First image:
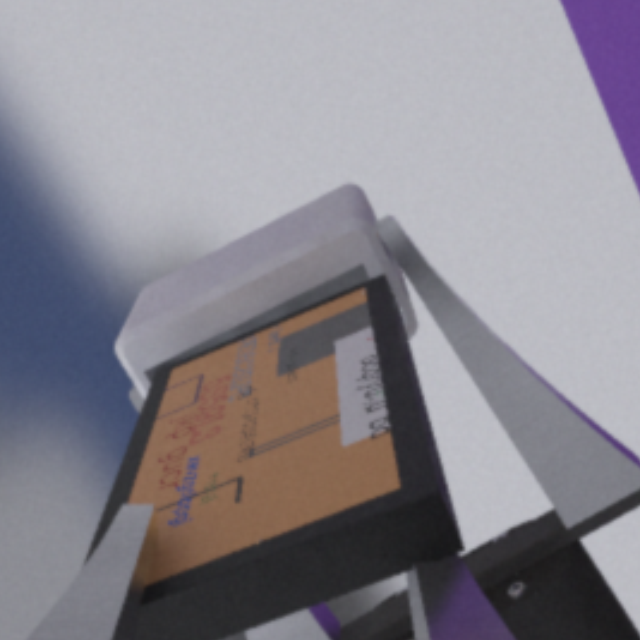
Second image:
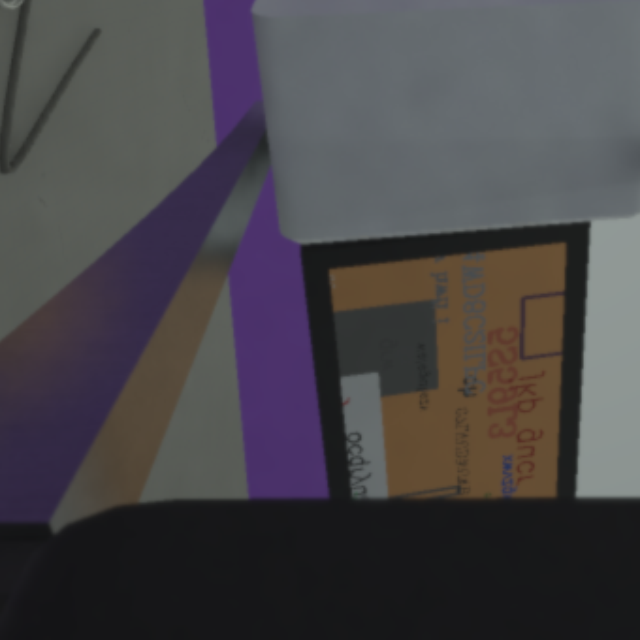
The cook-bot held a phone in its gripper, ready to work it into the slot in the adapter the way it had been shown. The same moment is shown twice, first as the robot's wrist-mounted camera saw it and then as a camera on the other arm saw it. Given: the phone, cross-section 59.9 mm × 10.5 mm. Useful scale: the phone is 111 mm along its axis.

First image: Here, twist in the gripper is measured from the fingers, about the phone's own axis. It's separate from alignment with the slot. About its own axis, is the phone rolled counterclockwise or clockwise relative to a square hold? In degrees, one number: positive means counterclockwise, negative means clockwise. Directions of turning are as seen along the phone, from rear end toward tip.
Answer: +24
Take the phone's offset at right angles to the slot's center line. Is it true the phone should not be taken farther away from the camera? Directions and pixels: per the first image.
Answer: No
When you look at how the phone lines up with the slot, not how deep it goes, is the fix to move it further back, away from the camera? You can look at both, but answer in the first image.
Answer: Yes
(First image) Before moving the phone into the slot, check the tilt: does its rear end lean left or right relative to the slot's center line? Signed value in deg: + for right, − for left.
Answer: 0
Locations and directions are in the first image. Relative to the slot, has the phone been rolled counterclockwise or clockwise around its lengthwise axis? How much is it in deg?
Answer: Clockwise, 3°
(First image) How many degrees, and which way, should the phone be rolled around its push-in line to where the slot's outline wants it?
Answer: 3° counterclockwise.
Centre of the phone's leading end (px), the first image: (276, 342)
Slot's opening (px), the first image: (261, 338)
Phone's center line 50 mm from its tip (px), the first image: (269, 425)
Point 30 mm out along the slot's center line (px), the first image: (255, 383)
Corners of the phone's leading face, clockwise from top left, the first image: (155, 370), (384, 272), (401, 312), (175, 407)
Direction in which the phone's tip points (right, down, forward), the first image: [0.01, -0.44, 0.90]
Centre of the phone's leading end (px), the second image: (446, 221)
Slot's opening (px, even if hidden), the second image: (466, 188)
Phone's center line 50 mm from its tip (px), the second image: (452, 402)
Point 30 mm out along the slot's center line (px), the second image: (468, 305)
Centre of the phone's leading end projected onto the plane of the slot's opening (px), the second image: (445, 191)
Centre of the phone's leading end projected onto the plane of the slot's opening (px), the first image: (277, 332)
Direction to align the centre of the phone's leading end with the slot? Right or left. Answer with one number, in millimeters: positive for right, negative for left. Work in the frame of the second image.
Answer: +4.3
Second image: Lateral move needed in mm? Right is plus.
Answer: 4.3 mm
